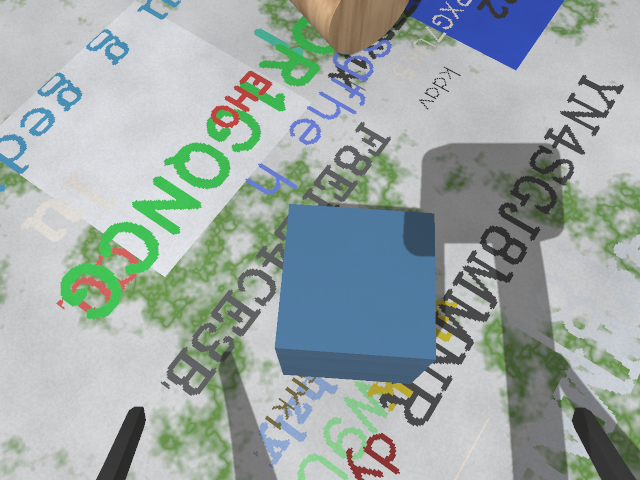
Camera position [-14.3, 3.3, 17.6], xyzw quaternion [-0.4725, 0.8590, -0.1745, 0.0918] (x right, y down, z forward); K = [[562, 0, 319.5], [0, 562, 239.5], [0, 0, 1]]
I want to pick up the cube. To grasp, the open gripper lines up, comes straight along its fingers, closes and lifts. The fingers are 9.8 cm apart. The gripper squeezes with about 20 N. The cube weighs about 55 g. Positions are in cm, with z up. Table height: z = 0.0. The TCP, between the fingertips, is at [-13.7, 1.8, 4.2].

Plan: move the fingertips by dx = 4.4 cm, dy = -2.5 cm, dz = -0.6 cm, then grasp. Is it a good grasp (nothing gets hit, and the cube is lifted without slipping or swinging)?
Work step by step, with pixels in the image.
Open fingertips: [162, 222] and [521, 223]
Their height above the table: 3.6 cm
Way in: clear.
The fingers overlap it by 0.8 cm from their tips.
Width at the pads: 3.8 cm
Once gripped, the pads press on it head-on.
Weight: about 55 g
Center of mass: [353, 299]
The pads can hold that.
Answer: Yes
